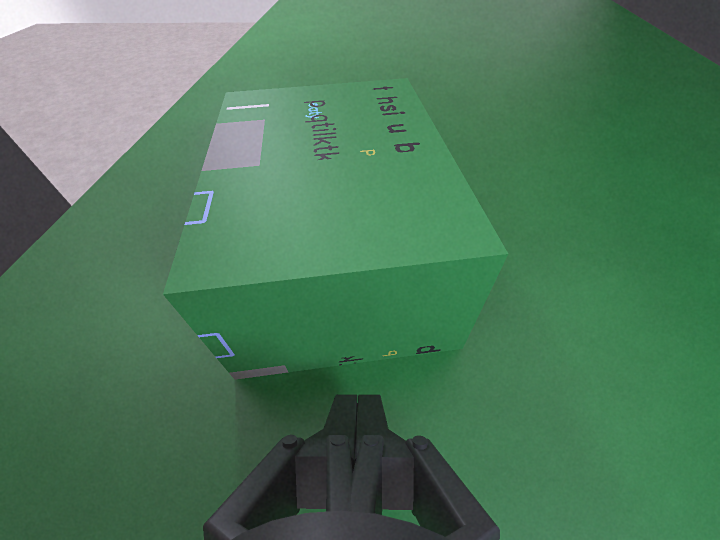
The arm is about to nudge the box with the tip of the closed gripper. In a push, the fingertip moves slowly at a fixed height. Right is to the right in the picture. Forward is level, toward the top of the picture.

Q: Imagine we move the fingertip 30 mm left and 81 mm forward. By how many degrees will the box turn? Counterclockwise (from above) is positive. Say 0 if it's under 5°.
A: -12
